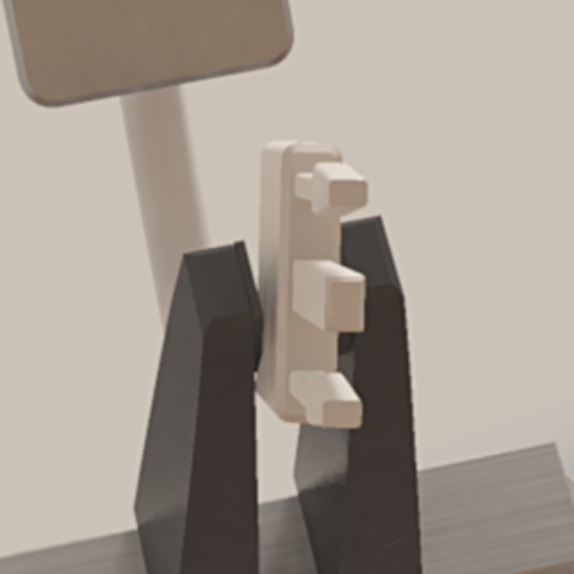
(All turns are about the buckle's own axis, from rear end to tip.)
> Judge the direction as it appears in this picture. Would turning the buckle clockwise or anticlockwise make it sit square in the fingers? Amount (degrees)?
12° anticlockwise
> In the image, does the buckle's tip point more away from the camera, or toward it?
toward
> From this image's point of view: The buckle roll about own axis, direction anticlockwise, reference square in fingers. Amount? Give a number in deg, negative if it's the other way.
-12
